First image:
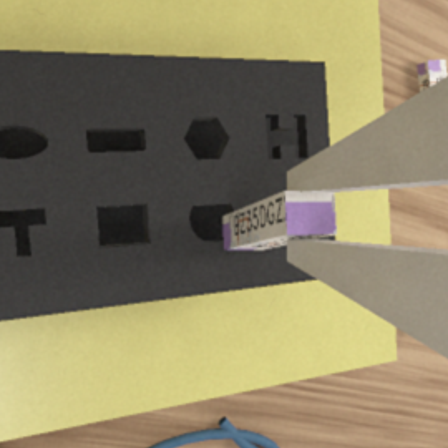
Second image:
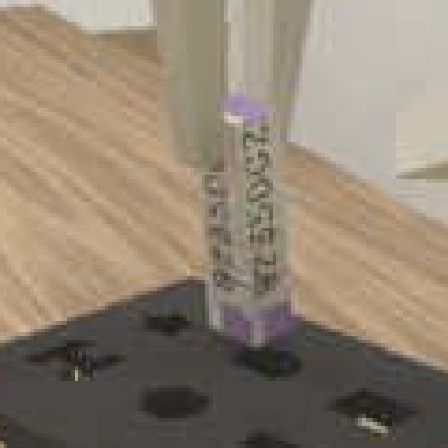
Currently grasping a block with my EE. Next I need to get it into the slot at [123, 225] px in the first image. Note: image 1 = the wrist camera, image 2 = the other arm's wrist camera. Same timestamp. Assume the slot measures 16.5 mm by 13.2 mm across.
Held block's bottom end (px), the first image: (243, 233)
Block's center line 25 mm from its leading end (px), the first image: (270, 225)
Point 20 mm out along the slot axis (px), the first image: (134, 226)
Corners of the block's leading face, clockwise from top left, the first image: (222, 216), (262, 216), (264, 249), (224, 250)
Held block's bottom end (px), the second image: (251, 327)
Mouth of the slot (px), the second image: (372, 408)
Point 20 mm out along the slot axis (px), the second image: (378, 322)
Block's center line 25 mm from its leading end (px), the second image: (243, 229)
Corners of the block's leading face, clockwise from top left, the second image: (210, 326), (247, 307), (292, 328), (254, 347)
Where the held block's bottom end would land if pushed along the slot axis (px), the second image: (250, 343)
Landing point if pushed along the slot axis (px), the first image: (239, 232)
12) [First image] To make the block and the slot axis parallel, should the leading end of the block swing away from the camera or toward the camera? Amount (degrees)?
1° toward
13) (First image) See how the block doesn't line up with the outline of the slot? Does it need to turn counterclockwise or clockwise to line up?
counterclockwise
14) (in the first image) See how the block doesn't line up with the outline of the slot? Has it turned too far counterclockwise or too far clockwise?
clockwise
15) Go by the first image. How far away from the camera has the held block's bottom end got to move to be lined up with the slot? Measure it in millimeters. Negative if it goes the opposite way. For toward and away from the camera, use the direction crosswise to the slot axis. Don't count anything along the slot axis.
-41.8
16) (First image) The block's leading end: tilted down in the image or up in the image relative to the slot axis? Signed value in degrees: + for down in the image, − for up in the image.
8
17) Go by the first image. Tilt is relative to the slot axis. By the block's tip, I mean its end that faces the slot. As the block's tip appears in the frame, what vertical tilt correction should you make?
Tip tilted up
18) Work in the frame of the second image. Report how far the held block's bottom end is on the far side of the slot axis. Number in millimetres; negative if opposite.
31.2
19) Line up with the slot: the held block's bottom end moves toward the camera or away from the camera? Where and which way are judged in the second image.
Toward
